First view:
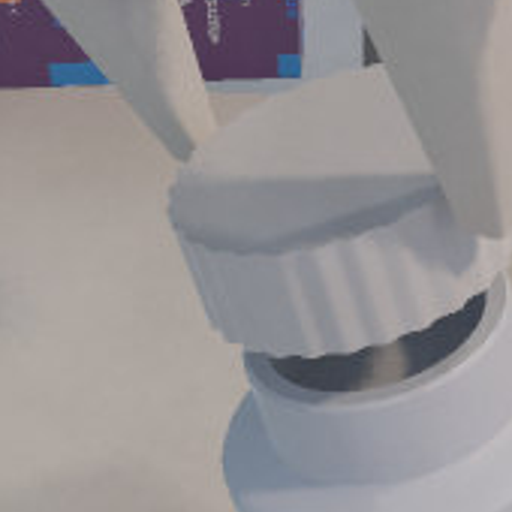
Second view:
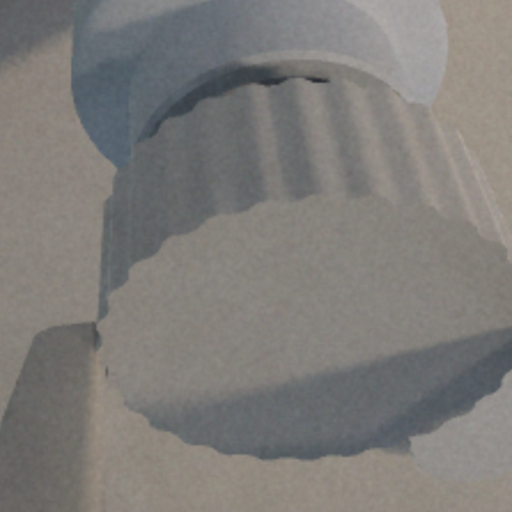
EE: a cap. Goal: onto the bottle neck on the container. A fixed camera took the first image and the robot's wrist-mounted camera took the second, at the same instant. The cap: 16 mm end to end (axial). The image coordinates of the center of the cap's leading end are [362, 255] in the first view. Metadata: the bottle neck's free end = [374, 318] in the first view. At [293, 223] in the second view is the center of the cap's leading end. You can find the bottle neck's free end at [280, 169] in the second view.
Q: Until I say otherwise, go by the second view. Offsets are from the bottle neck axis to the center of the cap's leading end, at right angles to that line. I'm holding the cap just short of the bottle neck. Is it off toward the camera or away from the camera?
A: It's off toward the camera.
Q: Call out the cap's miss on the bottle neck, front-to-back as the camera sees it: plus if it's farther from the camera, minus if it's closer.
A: -1.3 mm
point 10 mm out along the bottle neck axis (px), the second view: [294, 232]
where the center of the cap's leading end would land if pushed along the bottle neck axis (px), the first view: [379, 312]
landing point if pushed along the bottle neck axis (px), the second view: [279, 162]
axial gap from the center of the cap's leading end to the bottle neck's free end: 9.7 mm
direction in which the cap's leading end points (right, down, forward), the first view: [0.33, 0.71, 0.62]
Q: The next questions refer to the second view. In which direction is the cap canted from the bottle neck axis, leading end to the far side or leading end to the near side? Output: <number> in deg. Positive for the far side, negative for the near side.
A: 1
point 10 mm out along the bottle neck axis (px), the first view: [356, 259]
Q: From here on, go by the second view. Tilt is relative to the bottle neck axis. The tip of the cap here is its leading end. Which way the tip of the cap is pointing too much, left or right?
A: It points too much to the right.
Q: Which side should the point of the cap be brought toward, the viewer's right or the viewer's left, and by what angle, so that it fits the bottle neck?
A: The viewer's left, 2°
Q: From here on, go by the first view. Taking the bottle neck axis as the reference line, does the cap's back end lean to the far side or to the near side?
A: far side
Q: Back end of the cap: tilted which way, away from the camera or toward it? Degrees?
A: Away from the camera, 3°
